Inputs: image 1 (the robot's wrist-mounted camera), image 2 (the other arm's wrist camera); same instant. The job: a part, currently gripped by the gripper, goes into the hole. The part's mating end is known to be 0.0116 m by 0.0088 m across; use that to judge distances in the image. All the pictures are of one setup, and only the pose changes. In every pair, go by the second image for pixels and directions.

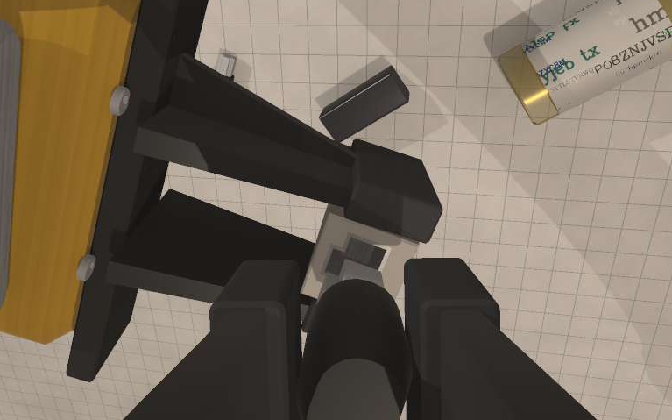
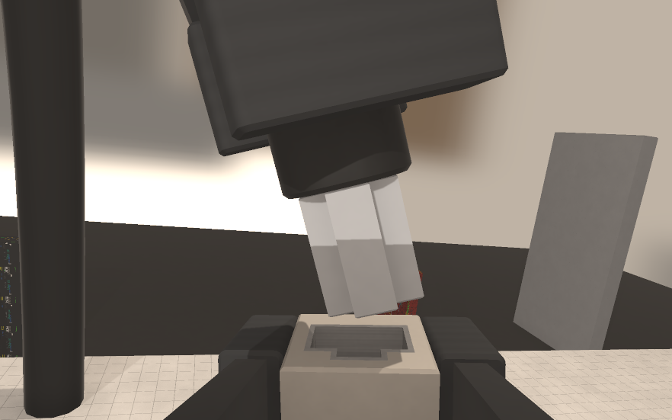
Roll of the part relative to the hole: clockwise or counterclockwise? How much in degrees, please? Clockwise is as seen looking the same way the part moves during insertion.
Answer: 0.0°
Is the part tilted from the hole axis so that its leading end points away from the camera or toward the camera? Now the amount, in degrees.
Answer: 0.0°
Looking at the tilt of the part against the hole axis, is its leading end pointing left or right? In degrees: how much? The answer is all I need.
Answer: right, 13.1°
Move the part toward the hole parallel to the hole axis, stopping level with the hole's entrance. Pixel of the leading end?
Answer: [375, 337]

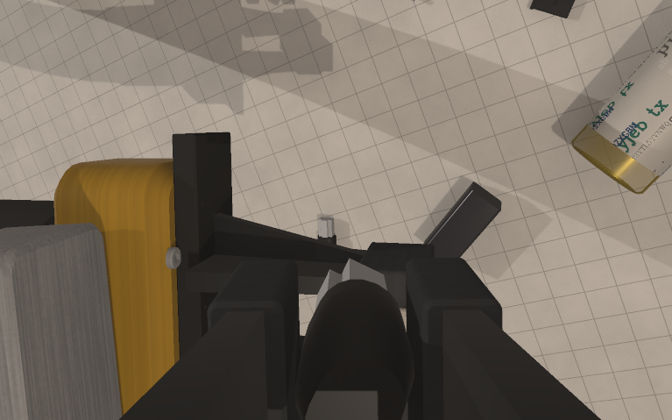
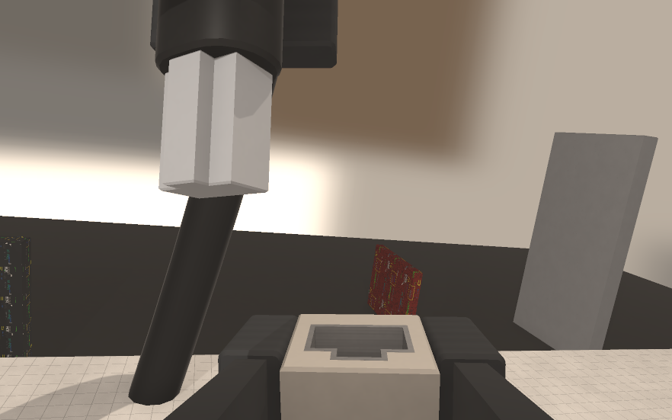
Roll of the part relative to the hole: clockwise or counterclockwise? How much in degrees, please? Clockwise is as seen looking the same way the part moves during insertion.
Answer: clockwise, 26.5°
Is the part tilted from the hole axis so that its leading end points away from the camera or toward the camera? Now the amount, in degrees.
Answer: toward, 15.5°
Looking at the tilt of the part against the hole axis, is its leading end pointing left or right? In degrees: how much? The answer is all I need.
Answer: left, 3.5°
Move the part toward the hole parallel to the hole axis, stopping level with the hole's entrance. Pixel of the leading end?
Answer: [222, 339]

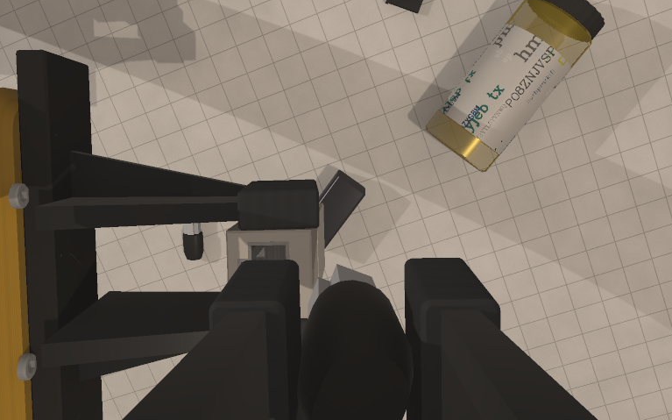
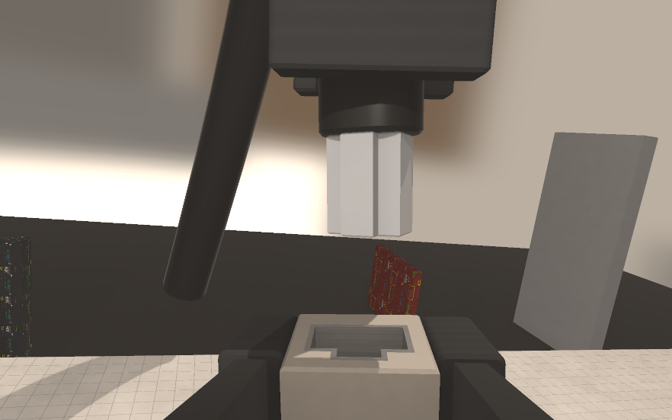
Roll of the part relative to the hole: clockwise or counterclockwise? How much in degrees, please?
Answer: clockwise, 22.1°
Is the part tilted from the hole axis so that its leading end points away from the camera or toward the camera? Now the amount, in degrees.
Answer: toward, 4.3°
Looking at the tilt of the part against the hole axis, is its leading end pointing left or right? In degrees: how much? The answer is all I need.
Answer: 0.0°
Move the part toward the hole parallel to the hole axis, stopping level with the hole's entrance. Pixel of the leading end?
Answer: [369, 299]

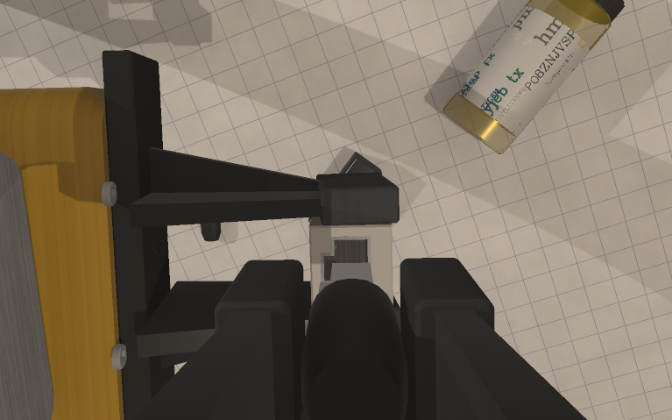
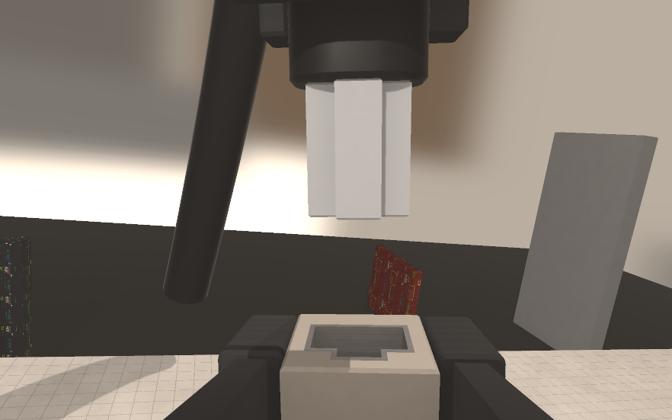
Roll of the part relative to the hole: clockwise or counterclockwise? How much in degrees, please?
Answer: 0.0°
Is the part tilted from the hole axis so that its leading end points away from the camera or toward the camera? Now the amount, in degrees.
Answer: 0.0°
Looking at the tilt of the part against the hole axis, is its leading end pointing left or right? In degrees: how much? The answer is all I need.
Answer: 0.0°
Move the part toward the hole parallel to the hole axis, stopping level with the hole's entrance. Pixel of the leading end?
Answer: [358, 337]

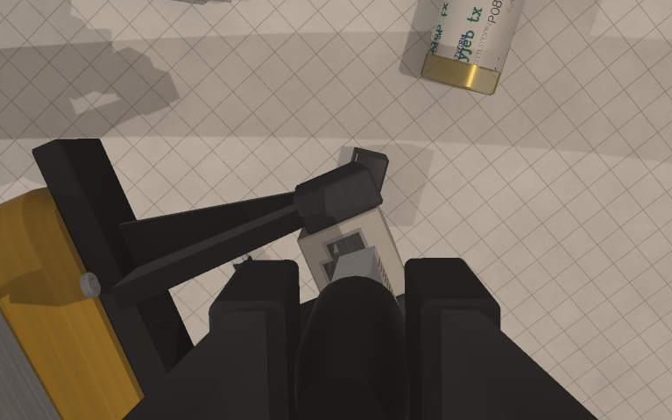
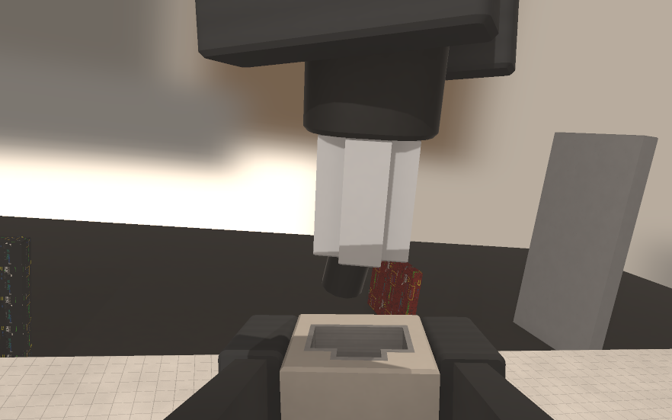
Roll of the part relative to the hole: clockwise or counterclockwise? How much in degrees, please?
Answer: clockwise, 2.2°
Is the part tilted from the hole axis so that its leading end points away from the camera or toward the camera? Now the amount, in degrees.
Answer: away, 8.7°
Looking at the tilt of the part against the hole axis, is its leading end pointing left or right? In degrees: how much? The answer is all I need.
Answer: left, 4.0°
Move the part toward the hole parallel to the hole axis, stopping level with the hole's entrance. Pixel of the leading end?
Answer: [361, 329]

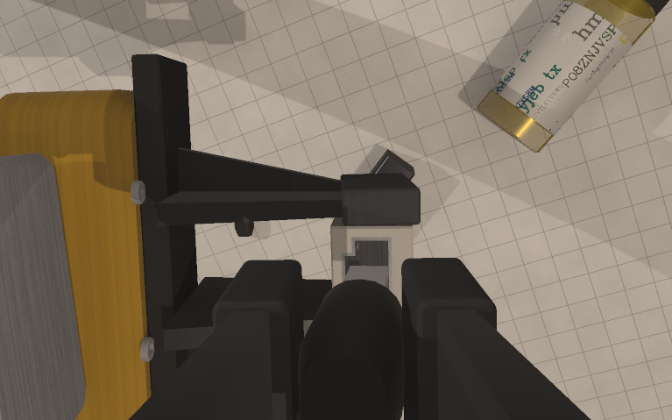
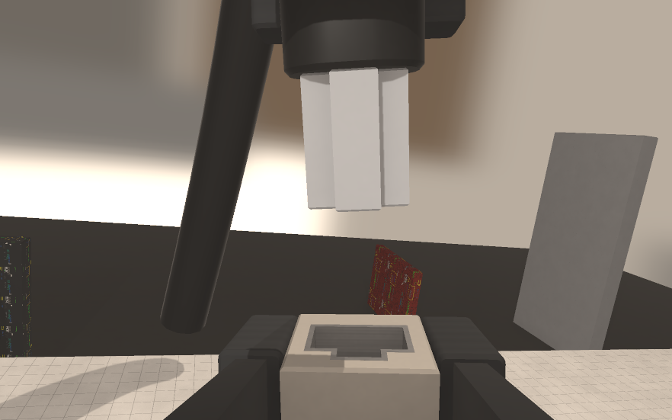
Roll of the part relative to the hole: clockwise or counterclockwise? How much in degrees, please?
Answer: 0.0°
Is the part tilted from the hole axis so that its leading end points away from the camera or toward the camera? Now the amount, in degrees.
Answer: away, 2.9°
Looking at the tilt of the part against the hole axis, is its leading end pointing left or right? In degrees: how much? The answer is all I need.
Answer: right, 1.8°
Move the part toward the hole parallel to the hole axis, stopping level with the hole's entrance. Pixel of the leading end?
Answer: [358, 337]
